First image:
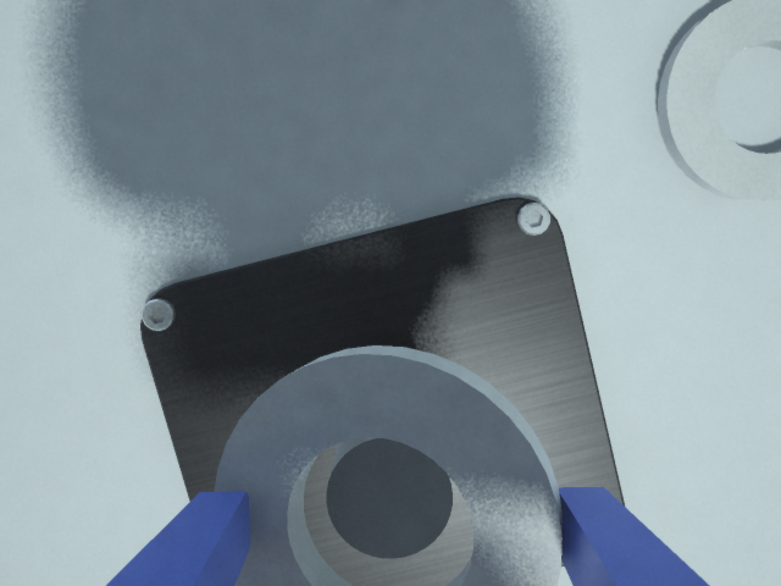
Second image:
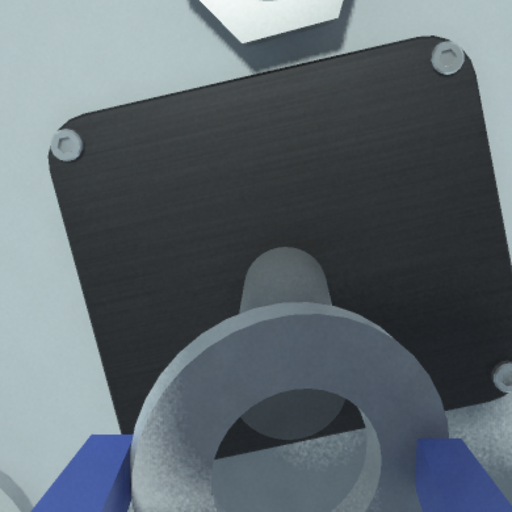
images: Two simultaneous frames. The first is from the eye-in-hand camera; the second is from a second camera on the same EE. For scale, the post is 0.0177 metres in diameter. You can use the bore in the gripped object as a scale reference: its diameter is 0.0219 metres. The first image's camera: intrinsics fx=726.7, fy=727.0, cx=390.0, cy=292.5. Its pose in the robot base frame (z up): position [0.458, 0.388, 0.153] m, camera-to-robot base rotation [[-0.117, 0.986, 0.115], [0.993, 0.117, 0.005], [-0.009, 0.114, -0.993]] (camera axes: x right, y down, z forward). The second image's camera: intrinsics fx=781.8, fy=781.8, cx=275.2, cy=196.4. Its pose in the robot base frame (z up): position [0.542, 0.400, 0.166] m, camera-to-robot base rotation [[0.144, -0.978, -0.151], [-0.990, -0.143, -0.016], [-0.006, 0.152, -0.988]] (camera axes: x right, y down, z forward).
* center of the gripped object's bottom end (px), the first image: [388, 512]
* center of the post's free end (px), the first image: [389, 498]
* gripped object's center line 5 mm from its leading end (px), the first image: [378, 530]
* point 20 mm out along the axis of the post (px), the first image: [387, 568]
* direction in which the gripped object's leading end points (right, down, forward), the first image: [0.24, -0.11, 0.96]
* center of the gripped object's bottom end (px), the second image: [287, 452]
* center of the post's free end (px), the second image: [288, 383]
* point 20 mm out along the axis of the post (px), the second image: [289, 446]
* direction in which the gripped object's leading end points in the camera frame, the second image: [-0.23, -0.15, 0.96]
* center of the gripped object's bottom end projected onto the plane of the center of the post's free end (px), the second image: [286, 408]
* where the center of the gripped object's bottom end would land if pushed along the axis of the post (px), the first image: [390, 471]
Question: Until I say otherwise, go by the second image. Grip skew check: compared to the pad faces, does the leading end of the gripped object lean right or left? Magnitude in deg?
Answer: left, 14°
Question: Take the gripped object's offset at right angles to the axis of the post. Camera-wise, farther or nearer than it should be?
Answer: Farther
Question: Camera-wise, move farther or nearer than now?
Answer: Nearer
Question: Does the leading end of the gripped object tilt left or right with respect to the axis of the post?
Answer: left
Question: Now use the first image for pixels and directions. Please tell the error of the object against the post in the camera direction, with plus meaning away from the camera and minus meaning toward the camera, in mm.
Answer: -3.9 mm
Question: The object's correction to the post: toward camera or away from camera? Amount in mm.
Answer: Away from camera, 3.9 mm.
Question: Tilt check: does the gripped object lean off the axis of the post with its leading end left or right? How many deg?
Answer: right, 14°
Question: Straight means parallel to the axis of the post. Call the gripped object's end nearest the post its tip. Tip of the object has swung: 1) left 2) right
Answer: 2
